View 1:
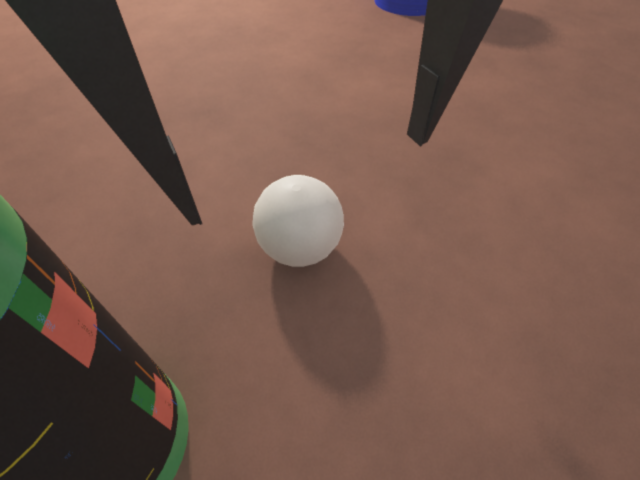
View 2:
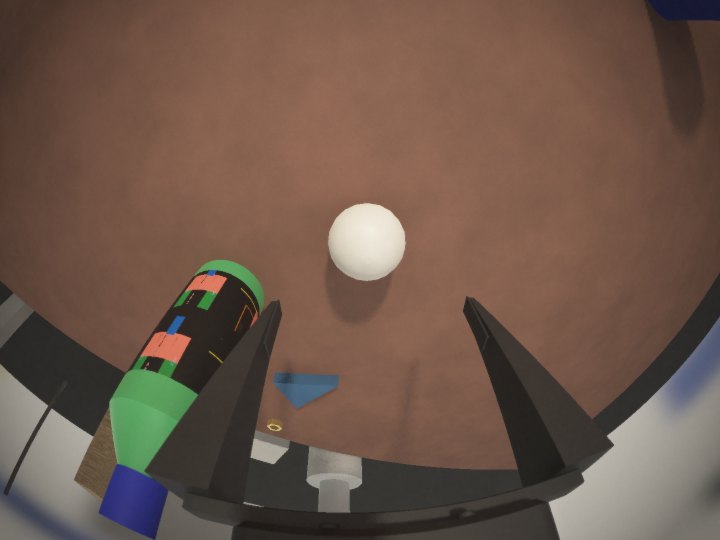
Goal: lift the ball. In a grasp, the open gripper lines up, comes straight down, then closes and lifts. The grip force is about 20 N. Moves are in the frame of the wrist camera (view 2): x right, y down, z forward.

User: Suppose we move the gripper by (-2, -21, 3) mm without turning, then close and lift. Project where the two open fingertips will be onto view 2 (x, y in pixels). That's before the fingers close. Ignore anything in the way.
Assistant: (278, 266) and (459, 264)

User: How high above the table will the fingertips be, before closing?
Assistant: 52 mm

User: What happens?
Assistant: The fingers miss it, and close on air.
